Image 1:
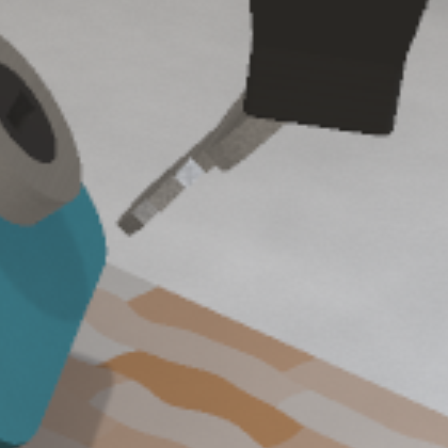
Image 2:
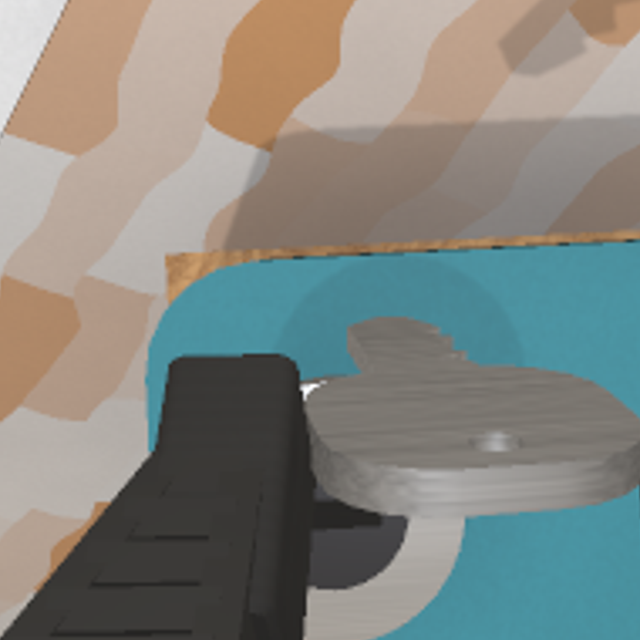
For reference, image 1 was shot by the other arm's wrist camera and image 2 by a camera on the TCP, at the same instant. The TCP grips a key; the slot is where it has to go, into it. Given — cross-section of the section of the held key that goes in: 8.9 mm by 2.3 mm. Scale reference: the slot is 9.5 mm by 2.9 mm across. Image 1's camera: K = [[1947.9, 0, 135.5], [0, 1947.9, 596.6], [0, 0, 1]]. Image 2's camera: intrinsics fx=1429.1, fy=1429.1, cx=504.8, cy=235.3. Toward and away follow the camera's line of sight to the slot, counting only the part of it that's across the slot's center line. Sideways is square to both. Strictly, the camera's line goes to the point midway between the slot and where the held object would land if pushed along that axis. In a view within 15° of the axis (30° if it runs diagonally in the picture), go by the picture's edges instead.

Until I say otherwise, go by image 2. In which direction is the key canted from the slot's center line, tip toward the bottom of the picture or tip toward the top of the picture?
Up
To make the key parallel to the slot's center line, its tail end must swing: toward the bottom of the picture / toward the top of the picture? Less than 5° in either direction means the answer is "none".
Up
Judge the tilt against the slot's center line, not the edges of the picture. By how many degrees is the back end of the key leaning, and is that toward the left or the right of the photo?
12°, toward the right.
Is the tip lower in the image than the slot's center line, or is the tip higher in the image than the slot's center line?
Higher
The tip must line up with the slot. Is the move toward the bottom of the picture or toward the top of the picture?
Down
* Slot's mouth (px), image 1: [20, 112]
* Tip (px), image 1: [125, 225]
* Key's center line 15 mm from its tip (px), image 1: [201, 159]
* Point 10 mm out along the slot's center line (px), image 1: [81, 71]
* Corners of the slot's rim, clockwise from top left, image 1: [21, 90], [34, 108], [19, 135], [5, 116]
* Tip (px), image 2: [388, 328]
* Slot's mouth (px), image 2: [332, 514]
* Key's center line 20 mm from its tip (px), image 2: [436, 388]
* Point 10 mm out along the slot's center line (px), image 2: [327, 535]
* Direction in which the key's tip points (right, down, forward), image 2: [-0.27, -0.18, 0.95]
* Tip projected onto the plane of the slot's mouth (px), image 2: [389, 325]
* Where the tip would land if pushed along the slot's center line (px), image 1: [94, 244]
